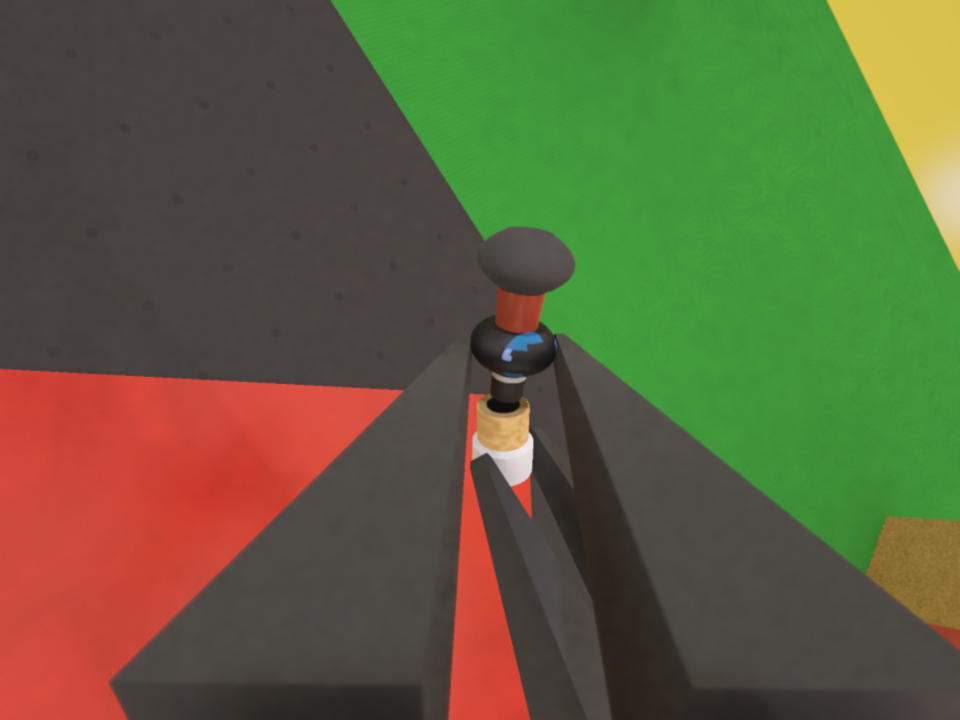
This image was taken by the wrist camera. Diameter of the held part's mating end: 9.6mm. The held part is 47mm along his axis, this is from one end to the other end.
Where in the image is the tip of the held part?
(505, 394)
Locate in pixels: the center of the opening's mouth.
(503, 404)
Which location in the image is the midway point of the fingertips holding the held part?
(512, 345)
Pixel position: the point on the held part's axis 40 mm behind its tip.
(526, 260)
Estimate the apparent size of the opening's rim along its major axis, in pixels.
34 px
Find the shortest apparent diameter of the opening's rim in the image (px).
18 px
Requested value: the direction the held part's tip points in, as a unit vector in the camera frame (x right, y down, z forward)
[-0.12, 0.90, 0.42]
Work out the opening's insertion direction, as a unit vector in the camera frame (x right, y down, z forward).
[0.00, 0.90, 0.44]
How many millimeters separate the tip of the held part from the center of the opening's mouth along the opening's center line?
1.9 mm
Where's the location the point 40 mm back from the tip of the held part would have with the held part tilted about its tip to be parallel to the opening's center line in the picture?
(508, 260)
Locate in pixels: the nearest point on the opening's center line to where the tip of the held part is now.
(503, 398)
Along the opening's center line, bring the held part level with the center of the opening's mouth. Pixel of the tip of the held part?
(505, 400)
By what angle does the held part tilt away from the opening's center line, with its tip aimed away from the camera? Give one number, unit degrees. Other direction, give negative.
-1
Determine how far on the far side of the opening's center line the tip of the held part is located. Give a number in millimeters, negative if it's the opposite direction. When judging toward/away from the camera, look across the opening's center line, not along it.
2.1
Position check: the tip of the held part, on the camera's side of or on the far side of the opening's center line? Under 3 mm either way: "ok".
ok
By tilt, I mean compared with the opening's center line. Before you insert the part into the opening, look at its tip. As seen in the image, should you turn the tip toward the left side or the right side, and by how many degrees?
The right side, 7 degrees
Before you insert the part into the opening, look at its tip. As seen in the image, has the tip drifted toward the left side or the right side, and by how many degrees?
The left side, 7 degrees
